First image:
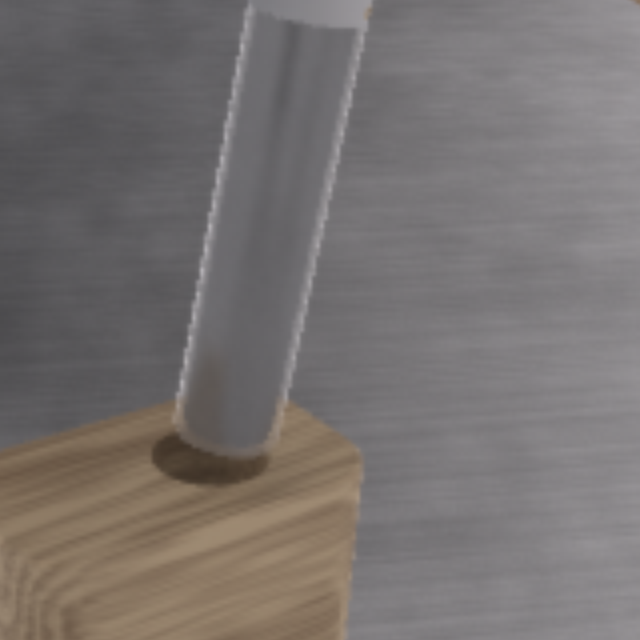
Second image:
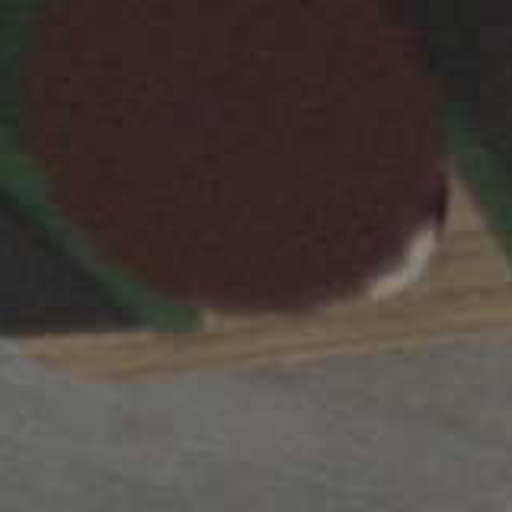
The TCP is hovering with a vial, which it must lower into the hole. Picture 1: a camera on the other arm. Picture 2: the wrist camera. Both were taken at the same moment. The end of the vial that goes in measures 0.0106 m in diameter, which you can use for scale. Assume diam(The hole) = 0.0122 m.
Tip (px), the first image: [224, 437]
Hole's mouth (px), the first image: [210, 456]
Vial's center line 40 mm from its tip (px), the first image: [305, 25]
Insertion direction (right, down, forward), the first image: [-0.02, 0.82, 0.57]
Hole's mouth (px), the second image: [358, 184]
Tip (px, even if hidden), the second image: [352, 220]
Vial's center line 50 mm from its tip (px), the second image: [301, 176]
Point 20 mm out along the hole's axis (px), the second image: [285, 169]
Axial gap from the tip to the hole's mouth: 3 mm
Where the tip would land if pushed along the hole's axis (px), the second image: [363, 222]
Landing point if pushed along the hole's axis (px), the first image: [223, 467]

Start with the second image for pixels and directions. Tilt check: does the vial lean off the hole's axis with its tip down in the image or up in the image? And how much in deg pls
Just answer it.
Down, 1°

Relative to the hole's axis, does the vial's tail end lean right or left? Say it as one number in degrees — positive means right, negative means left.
9

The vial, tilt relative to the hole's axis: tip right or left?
Left

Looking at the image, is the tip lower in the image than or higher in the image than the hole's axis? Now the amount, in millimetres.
Lower, 3 mm

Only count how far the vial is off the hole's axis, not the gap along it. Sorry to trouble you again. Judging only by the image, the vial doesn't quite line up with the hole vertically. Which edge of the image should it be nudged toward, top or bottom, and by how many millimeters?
Top, 3 mm
